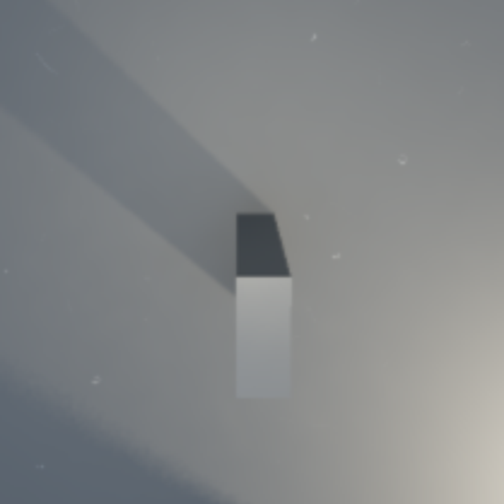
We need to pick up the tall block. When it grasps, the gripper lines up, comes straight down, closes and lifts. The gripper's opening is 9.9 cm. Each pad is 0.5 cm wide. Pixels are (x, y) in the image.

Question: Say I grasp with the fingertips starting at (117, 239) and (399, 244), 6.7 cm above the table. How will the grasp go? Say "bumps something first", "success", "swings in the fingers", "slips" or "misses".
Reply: success
